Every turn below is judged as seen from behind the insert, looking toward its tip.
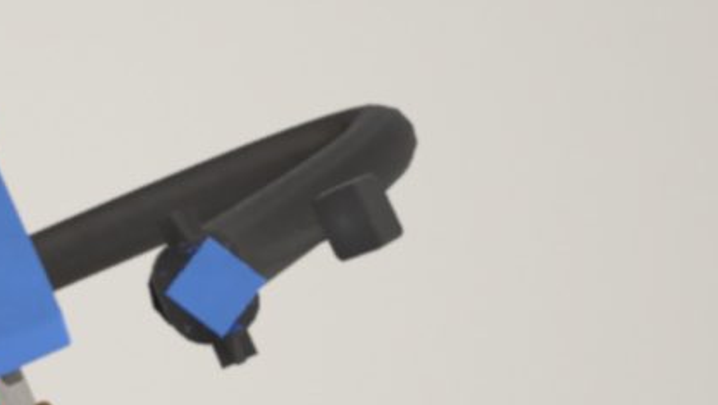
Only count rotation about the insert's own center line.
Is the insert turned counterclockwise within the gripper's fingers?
no
